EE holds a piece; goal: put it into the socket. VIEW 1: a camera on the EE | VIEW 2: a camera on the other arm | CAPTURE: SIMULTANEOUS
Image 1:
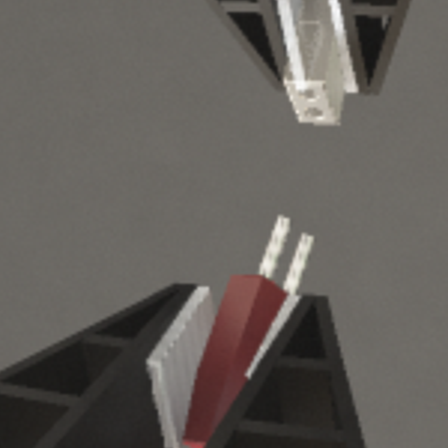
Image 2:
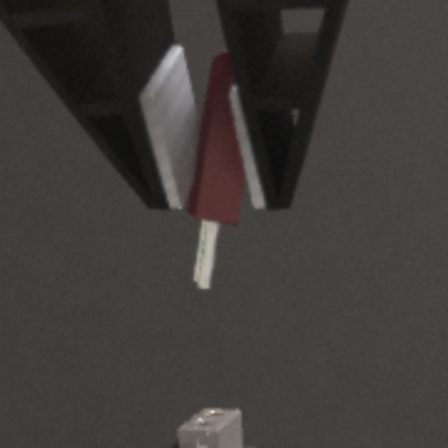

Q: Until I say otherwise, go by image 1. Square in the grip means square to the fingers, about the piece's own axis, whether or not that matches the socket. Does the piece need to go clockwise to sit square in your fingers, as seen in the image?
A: Yes
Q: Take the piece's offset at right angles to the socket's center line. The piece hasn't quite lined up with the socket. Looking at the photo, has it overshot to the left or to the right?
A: It has overshot to the right.
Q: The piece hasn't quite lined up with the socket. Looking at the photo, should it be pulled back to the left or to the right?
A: It should be pulled back to the left.
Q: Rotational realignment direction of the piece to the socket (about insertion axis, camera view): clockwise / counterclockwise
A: clockwise
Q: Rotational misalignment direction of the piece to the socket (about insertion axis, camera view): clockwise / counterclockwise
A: counterclockwise
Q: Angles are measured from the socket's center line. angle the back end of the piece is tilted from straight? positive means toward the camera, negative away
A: -4°
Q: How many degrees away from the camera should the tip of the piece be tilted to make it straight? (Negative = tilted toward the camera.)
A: 4°
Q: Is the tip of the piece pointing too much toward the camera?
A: Yes
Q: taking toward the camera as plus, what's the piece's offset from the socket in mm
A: -0.9 mm
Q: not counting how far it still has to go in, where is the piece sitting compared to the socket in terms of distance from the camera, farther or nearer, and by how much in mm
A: farther, 0.9 mm
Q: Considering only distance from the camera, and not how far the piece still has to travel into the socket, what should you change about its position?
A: Move it closer to the camera
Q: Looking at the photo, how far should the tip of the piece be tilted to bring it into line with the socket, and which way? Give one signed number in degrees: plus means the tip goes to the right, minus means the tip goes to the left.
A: -9°
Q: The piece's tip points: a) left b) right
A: b
